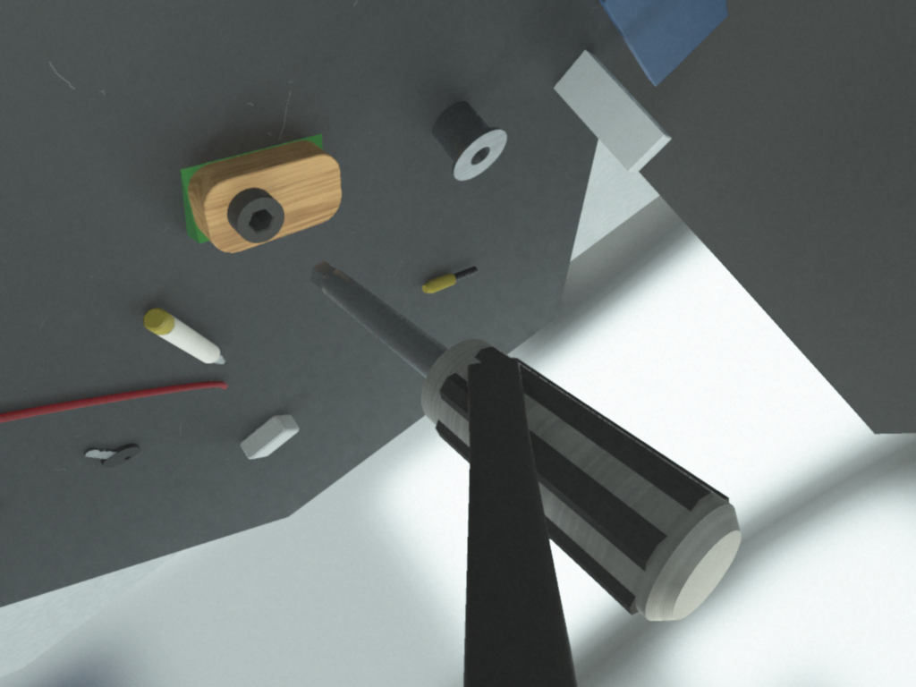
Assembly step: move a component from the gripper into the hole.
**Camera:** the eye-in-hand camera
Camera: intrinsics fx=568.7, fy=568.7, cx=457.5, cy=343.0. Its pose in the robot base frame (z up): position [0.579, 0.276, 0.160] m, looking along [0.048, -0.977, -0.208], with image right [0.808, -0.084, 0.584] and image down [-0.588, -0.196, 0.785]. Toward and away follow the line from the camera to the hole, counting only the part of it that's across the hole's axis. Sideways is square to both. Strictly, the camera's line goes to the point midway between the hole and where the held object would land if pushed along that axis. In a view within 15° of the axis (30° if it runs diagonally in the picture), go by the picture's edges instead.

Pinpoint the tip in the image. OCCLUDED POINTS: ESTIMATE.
[321, 273]
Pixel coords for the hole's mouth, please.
[261, 220]
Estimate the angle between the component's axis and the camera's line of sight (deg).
32
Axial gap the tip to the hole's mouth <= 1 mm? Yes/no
No
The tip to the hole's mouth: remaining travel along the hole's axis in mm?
39.0 mm
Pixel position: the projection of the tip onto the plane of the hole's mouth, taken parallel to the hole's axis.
[265, 219]
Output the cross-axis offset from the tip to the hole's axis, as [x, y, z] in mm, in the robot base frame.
[-1.3, 0.8, 0.0]
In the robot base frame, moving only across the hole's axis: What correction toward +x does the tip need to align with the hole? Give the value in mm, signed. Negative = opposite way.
-1.3
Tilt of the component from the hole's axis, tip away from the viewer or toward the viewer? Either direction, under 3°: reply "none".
Away
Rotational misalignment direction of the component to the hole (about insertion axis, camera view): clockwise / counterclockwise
counterclockwise
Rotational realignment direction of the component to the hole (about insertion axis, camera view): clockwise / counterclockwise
clockwise
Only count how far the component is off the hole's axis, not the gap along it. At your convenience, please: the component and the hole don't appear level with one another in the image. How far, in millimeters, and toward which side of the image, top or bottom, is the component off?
Toward the top, 1.3 mm
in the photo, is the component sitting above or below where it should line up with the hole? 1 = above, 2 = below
1
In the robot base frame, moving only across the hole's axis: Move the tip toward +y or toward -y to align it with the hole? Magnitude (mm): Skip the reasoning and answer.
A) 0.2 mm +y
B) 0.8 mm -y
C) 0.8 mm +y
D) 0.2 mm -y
C
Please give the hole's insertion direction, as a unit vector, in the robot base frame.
[-0.17, -0.30, -0.94]
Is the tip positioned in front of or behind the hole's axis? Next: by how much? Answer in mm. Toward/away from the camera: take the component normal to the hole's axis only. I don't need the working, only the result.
0.8 mm behind
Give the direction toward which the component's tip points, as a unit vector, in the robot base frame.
[-0.20, -0.54, -0.82]
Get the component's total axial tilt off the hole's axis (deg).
15
